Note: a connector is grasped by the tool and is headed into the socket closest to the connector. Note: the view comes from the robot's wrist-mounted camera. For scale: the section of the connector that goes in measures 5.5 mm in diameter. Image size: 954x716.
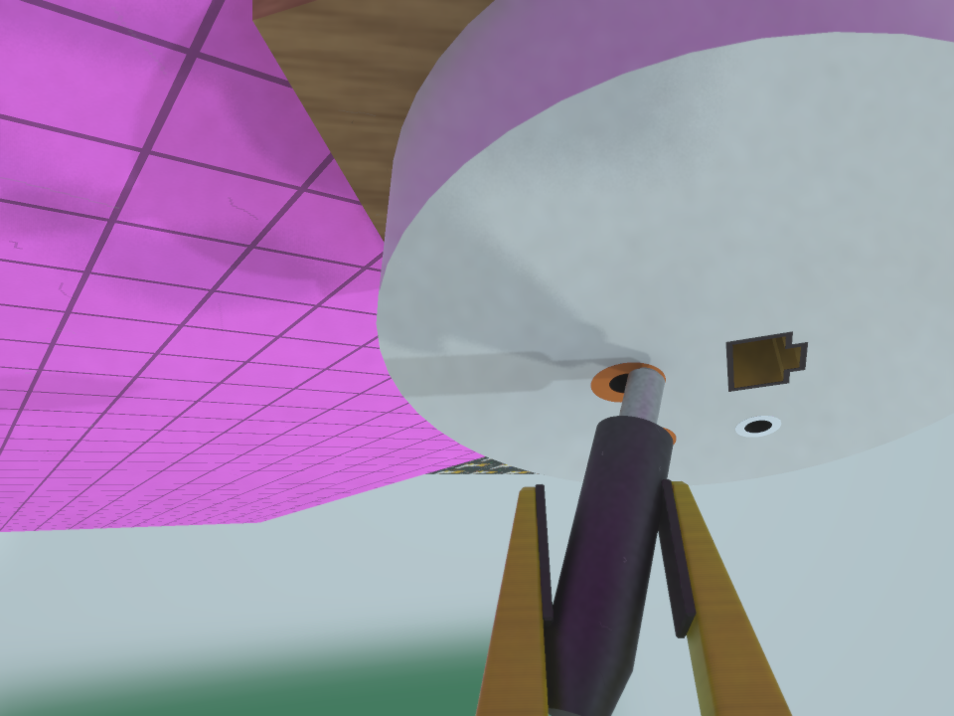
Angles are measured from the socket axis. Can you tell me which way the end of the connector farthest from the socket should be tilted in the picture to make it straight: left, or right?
Right

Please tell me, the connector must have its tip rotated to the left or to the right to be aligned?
To the left.

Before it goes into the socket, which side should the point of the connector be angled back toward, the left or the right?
It should be angled back toward the left.

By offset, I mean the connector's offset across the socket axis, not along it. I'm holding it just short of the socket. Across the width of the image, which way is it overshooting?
To the right.

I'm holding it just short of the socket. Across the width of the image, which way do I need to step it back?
To the left.

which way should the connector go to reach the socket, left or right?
left

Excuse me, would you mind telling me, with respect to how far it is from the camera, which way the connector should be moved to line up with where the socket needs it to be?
Farther from the camera

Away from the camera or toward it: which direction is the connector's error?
Toward the camera.

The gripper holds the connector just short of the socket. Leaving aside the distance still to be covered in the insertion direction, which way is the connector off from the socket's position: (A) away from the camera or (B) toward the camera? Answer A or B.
B
